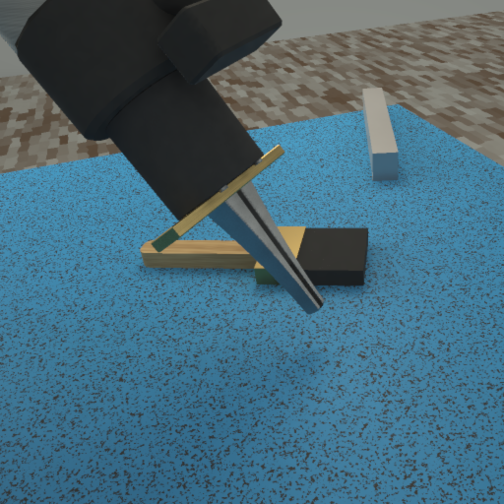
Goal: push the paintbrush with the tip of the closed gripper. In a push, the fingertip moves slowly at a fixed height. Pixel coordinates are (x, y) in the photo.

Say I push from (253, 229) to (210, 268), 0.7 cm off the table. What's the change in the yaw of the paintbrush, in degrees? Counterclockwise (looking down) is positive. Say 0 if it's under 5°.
24
